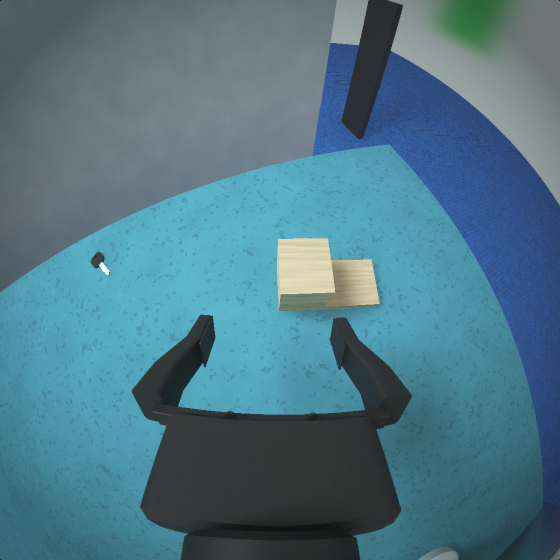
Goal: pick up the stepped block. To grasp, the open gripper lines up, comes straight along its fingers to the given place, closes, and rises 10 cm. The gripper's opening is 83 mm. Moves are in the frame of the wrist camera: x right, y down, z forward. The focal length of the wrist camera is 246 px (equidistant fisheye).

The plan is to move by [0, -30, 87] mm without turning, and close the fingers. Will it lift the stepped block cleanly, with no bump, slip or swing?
No.
